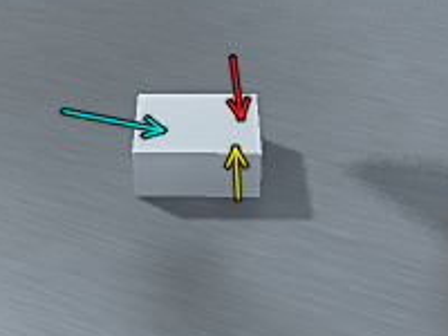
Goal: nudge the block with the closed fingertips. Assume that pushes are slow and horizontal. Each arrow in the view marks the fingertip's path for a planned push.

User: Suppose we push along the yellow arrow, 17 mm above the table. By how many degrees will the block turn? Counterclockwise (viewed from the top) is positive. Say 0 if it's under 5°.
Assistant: 26
